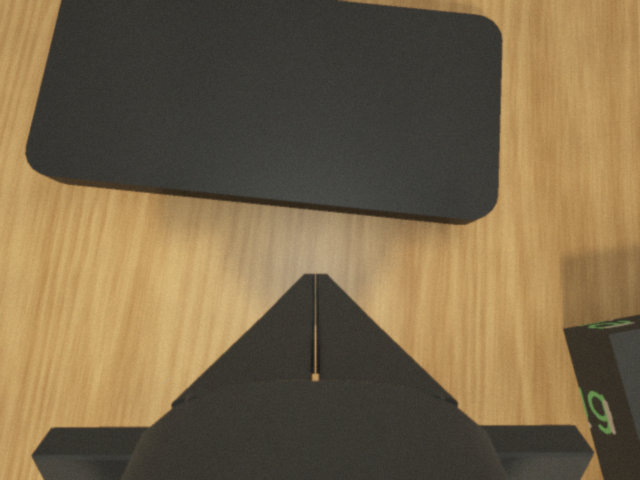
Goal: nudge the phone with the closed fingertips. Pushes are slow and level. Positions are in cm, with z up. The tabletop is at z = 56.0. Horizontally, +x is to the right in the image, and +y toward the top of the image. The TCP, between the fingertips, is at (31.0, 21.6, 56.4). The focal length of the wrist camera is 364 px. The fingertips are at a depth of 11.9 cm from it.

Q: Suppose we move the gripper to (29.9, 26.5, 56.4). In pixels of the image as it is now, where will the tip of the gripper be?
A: (284, 145)

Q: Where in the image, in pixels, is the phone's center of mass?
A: (273, 98)

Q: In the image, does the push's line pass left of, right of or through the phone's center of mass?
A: Through it

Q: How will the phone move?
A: It slides along with almost no turn.
